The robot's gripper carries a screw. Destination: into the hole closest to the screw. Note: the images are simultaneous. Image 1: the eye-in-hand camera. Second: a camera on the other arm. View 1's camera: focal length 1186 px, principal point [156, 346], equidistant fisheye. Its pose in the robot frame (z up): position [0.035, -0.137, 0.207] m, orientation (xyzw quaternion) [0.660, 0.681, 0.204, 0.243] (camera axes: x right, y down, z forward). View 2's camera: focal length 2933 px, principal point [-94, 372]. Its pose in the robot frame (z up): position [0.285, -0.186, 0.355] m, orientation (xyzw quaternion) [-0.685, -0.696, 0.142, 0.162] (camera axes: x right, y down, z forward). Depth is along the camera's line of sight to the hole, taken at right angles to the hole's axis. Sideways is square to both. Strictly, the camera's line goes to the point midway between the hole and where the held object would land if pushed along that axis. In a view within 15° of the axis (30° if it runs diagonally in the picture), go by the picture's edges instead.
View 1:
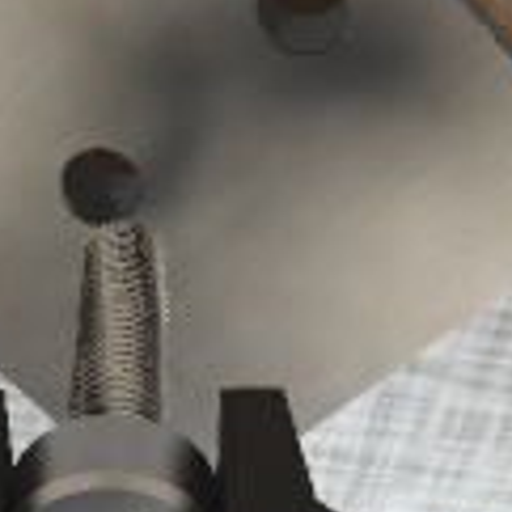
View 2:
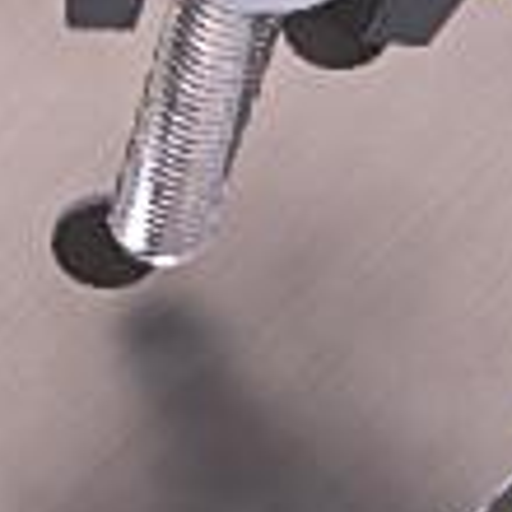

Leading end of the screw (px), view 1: [125, 254]
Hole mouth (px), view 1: [101, 188]
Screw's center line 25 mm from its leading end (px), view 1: [120, 345]
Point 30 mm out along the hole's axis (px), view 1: [59, 281]
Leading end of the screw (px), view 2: [159, 223]
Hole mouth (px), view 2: [108, 240]
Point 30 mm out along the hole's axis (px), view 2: [109, 94]
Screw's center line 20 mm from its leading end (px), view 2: [190, 125]
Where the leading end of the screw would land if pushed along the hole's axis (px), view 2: [157, 275]
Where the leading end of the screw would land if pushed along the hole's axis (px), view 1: [137, 220]
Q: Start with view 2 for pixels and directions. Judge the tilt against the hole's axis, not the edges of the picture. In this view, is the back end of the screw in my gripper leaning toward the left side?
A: No
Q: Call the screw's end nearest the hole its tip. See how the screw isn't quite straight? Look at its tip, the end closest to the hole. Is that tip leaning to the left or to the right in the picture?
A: Left
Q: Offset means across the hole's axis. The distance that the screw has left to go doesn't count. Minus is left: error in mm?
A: 6 mm
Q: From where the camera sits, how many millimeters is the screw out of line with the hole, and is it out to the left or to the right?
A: 6 mm, to the right
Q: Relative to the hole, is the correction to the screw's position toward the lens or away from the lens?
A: Away from the lens
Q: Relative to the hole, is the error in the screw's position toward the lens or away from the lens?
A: Toward the lens
